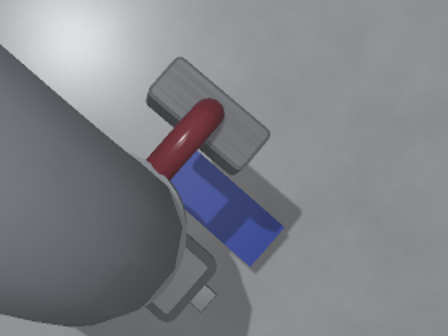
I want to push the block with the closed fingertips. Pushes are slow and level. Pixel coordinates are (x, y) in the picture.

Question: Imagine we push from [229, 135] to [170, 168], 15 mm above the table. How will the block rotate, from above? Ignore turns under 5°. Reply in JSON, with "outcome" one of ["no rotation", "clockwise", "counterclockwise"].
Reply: {"outcome": "counterclockwise"}
